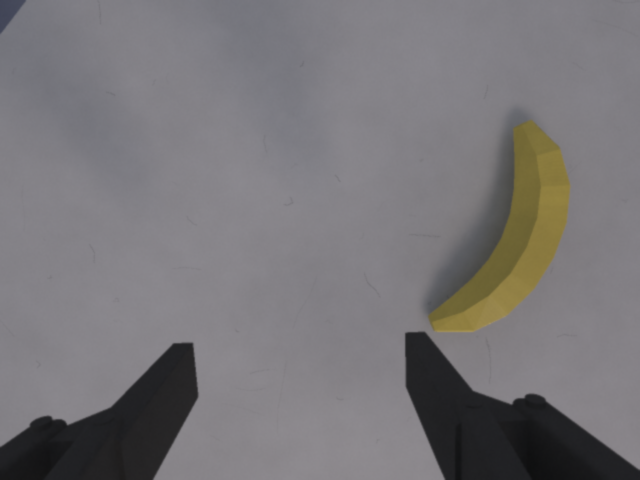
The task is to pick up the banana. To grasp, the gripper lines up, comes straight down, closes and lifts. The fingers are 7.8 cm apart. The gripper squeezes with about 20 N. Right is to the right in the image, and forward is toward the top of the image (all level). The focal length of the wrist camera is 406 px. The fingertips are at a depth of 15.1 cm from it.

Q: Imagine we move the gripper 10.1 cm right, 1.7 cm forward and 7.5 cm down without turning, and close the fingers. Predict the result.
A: It's held firmly, and lifts cleanly.

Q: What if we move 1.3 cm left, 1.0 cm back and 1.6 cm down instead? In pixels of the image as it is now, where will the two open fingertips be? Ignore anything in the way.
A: (178, 375) and (365, 366)

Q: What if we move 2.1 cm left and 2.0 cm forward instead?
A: (137, 319) and (350, 309)

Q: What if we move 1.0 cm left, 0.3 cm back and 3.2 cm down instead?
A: (194, 343) and (367, 335)

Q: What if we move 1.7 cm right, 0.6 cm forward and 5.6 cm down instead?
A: (261, 306) and (415, 299)
